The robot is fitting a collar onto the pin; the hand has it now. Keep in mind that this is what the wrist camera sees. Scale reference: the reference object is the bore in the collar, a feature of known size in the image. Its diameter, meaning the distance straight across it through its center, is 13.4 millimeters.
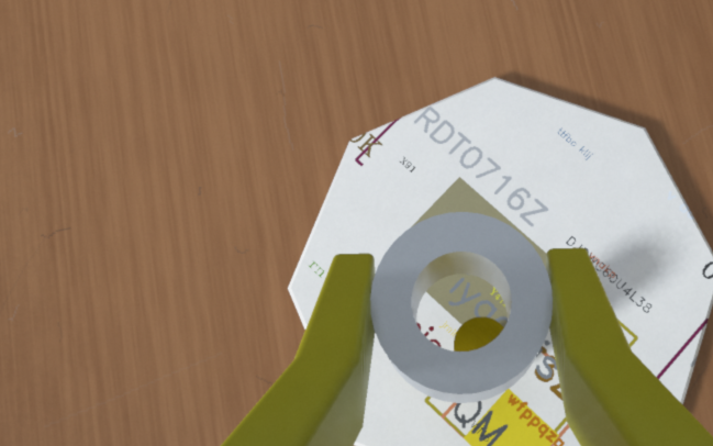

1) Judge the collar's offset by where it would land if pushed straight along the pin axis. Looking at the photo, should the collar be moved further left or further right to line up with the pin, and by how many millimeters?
Further right, 3.2 mm

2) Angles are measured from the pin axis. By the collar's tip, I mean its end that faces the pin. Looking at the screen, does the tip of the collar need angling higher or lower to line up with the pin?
Lower

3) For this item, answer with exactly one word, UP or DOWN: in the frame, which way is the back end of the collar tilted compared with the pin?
DOWN

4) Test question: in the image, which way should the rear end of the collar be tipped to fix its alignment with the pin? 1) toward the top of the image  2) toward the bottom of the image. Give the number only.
1
